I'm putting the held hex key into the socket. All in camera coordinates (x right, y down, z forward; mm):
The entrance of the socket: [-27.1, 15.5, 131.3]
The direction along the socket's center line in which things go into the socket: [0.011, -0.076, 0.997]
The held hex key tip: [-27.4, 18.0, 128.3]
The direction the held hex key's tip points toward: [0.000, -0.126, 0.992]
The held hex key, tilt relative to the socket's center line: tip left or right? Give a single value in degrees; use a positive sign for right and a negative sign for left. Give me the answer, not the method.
-0.7

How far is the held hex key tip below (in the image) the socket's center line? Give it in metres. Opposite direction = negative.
0.0023

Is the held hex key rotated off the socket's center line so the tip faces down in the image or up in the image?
Up
